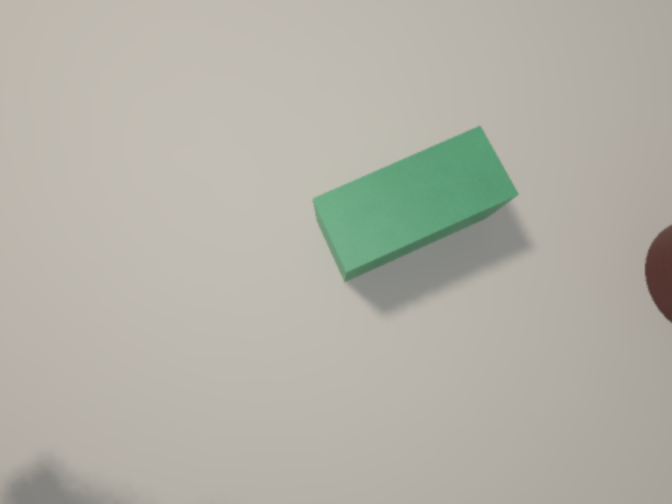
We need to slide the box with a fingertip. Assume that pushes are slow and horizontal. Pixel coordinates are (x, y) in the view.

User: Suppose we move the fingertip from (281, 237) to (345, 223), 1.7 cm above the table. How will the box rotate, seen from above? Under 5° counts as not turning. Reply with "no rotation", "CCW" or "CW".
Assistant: no rotation

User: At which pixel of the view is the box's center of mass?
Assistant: (407, 209)

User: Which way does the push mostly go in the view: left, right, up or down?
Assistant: right
